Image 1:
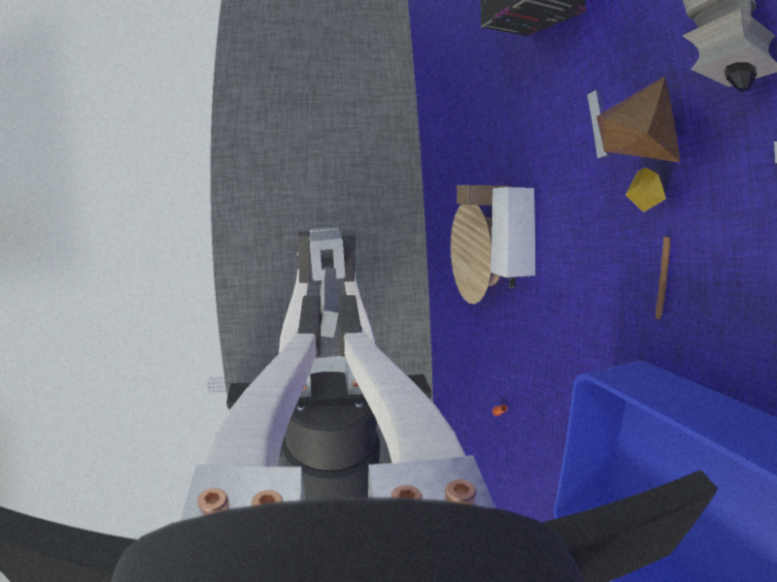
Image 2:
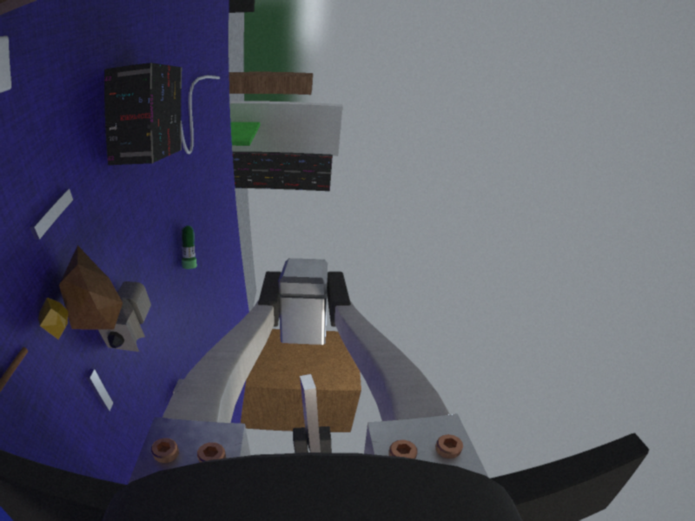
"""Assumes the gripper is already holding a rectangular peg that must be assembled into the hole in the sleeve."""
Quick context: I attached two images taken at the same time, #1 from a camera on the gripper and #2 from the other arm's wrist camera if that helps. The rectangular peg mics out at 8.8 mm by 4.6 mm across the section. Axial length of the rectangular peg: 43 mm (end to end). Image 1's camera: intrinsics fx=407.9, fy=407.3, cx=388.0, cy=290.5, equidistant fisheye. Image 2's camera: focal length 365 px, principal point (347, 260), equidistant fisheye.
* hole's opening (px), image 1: (327, 259)
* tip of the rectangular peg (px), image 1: (328, 277)
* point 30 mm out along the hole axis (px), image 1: (331, 283)
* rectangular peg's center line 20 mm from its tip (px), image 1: (328, 296)
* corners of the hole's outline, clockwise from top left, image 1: (320, 250), (333, 249), (334, 269), (322, 270)
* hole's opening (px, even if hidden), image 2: (304, 328)
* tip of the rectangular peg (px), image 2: (307, 381)
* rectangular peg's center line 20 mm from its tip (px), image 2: (310, 415)
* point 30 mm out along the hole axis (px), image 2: (305, 391)
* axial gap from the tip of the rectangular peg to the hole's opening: 25.9 mm
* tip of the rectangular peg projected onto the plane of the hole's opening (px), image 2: (307, 327)
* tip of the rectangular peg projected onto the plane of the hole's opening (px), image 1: (325, 257)
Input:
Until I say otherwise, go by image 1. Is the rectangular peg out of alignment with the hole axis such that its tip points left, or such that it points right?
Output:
right
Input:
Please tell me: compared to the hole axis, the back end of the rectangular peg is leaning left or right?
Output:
left
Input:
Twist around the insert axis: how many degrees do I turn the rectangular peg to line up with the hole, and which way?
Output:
16°, counterclockwise
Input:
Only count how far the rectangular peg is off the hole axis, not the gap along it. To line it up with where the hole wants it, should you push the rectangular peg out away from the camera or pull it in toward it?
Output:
Push out
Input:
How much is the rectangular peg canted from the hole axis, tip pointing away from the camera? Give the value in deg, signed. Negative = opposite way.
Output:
2
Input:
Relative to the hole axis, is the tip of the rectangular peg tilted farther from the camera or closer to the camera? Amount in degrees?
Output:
2° farther
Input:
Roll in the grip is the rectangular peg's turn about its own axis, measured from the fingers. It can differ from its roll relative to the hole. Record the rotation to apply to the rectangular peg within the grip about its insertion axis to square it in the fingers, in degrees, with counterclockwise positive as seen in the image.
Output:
+12°
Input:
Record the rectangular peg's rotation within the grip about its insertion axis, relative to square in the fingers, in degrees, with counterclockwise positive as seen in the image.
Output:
-12°
